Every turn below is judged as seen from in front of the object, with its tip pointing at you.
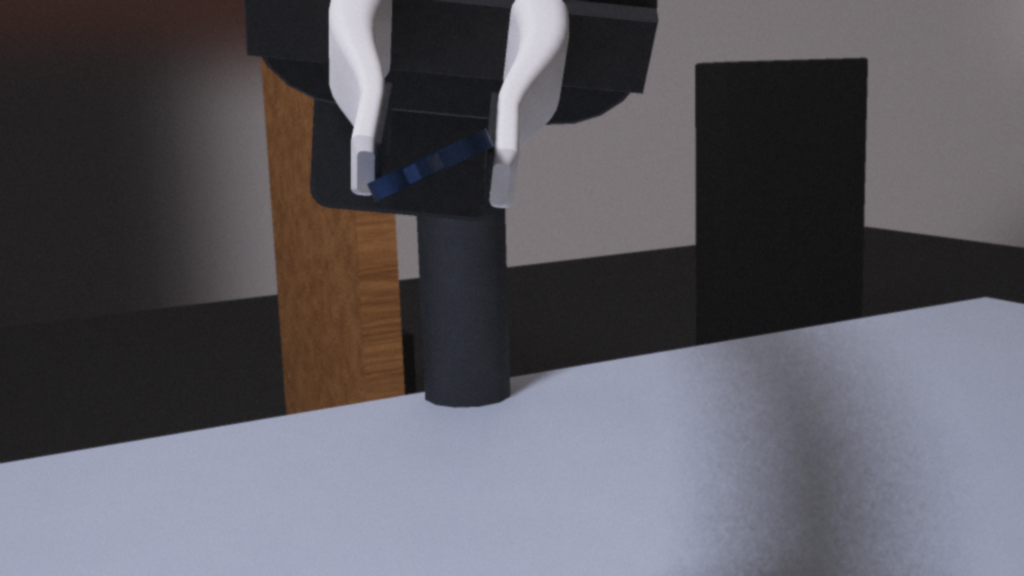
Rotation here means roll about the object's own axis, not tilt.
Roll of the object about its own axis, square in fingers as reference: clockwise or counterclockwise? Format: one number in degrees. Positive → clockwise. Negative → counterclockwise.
-30
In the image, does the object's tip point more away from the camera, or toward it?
toward
